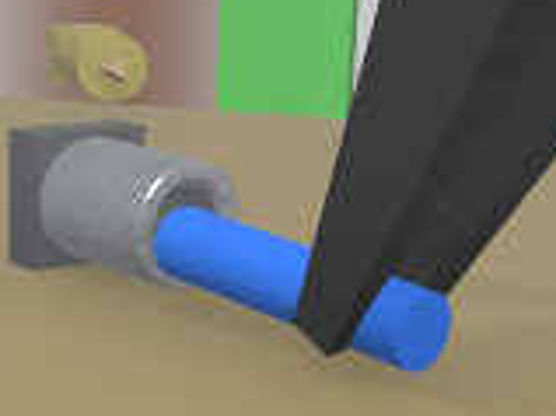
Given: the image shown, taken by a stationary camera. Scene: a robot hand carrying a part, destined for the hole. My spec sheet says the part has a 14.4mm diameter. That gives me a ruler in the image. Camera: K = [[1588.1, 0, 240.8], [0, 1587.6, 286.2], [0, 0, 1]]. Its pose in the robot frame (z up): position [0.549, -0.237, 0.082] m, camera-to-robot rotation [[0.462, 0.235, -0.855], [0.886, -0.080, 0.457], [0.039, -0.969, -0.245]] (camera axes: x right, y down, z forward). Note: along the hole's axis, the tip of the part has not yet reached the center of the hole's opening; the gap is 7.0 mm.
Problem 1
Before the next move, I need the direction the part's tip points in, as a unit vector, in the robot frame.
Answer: [-0.96, -0.29, 0.07]

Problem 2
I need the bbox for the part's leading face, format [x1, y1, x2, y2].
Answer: [154, 205, 208, 276]

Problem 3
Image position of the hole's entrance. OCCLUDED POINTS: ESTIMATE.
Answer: (191, 226)

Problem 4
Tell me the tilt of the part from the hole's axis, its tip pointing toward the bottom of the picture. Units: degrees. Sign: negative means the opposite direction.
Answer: -3

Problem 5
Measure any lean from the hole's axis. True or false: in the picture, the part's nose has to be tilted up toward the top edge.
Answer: False

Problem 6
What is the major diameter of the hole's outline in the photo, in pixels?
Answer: 82 px

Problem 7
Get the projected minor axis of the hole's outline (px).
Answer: 61 px

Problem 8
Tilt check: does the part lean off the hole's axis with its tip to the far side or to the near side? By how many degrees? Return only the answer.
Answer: Near side, 4°

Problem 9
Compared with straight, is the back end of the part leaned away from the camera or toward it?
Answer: Away from the camera

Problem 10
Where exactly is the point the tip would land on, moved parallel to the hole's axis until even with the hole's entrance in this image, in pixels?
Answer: (159, 234)

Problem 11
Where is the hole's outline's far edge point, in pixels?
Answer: (220, 234)

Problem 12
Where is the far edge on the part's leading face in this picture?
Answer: (206, 248)

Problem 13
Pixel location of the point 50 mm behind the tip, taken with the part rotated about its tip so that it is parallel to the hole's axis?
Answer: (364, 296)

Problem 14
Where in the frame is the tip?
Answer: (181, 241)

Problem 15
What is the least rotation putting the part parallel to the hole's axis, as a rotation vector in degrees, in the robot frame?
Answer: [1, -4, -3]

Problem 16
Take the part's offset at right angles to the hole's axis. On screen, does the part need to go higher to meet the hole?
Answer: Yes

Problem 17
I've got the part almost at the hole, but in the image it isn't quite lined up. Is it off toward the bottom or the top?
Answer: bottom

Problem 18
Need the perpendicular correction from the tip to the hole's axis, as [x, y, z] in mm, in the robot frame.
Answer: [-1.9, 7.8, 0.8]

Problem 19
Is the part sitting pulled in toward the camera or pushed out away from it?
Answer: Pulled in toward the camera, 7.3 mm.

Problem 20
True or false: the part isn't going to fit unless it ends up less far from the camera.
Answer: False

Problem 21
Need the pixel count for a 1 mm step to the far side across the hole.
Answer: 3.7

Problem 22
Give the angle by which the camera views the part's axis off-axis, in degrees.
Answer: 45°
